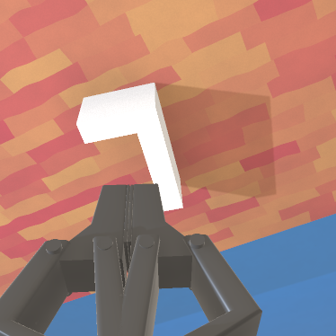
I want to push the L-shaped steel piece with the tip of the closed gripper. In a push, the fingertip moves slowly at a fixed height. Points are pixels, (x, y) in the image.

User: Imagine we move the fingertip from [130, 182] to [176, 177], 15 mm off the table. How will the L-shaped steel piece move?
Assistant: It slides, and turns counterclockwise by about 30° (seen from above).
